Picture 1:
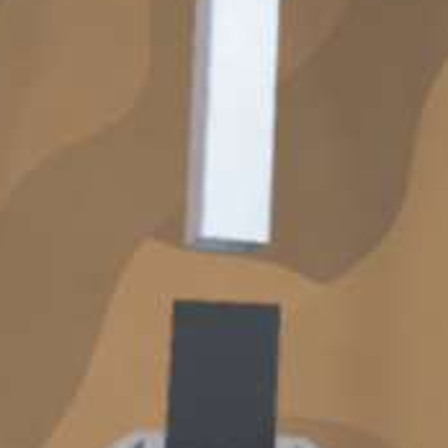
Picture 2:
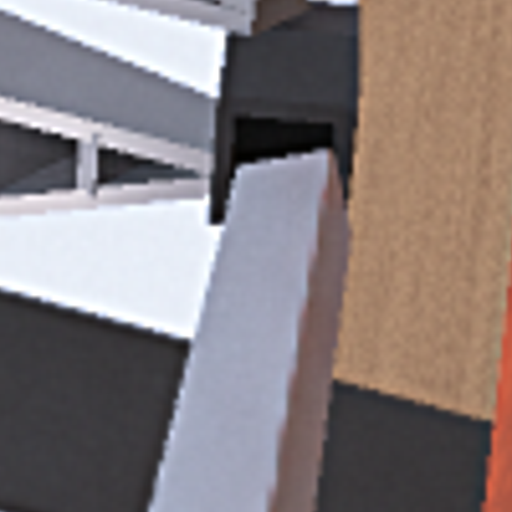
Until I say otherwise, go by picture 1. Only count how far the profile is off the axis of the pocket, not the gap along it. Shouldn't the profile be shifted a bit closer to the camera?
Yes
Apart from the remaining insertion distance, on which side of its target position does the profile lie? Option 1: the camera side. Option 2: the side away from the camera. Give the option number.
2
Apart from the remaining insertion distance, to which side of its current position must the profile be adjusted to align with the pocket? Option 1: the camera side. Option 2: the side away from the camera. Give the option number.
1
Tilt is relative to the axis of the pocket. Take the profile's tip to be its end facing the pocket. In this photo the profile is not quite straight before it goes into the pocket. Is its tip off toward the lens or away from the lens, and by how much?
Away from the lens, 3°
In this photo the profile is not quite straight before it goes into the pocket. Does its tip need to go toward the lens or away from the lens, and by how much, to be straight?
Toward the lens, 3°
